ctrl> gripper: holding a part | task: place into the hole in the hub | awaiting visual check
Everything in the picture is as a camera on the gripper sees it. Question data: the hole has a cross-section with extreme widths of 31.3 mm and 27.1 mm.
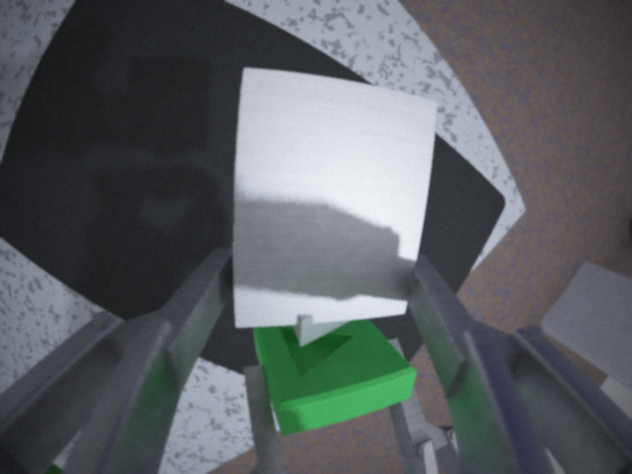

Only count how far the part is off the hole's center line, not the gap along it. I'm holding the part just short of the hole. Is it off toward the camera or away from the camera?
It's off toward the camera.
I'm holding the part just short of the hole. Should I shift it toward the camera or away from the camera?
I should shift it away from the camera.
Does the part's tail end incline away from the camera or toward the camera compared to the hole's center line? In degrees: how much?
Away, 1°
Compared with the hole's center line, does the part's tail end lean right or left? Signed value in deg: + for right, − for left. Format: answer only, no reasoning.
4
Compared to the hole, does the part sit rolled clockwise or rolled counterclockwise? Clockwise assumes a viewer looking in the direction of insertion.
Clockwise
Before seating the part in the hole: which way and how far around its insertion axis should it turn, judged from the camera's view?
counterclockwise 3°
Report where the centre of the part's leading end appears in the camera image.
(314,320)
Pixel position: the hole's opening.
(311,343)
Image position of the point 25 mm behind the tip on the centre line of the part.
(320,253)
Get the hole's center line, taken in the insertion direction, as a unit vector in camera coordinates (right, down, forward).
[-0.01, 0.95, 0.30]
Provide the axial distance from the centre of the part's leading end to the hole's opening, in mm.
13 mm
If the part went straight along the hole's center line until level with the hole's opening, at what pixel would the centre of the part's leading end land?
(314,349)
